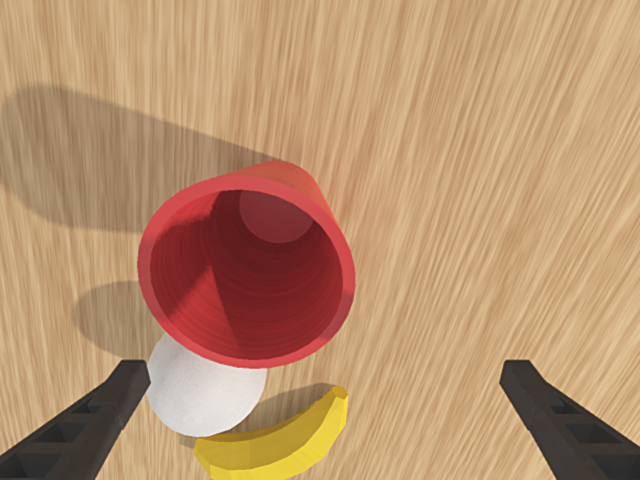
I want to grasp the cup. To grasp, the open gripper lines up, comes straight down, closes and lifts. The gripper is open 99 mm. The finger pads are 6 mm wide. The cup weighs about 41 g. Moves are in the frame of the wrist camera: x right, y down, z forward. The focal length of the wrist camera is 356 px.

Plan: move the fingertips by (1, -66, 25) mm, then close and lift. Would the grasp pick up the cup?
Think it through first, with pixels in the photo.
Open fingertips: (185, 158) and (466, 156)
Their height above the table: 35 mm
Way in: clear.
The fingers overlap it by 40 mm from their tips.
They only catch its edge, so the first finger pushes it aside.
Answer: No
